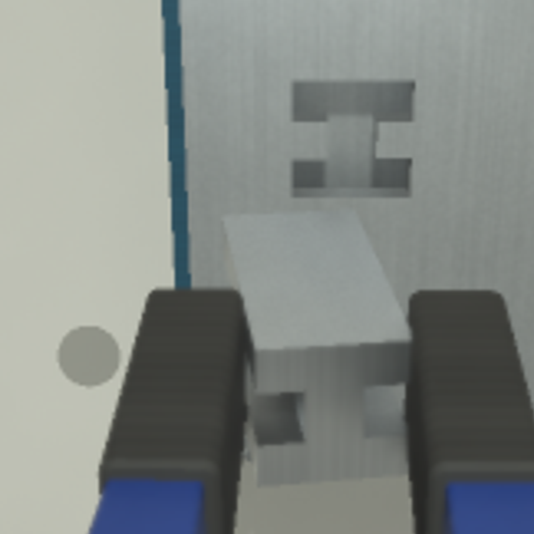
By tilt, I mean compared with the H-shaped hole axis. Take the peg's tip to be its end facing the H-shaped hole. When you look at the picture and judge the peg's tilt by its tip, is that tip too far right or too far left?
The tip is too far left.

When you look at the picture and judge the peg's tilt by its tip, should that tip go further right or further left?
The tip should go further right.

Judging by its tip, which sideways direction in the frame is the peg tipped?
Left

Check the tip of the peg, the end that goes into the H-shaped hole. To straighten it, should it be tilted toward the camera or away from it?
Away from it

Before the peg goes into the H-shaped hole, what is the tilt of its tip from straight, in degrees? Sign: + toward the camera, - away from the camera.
+2°

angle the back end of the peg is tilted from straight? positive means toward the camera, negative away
-2°

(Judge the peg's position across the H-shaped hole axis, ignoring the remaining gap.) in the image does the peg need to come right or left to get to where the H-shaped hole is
right

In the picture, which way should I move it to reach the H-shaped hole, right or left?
right

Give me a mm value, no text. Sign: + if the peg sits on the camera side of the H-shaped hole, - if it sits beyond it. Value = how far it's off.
-5

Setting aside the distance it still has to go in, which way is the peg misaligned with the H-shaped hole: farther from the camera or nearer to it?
Farther

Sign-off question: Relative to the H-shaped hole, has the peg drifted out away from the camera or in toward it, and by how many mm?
Out away from the camera, 5 mm
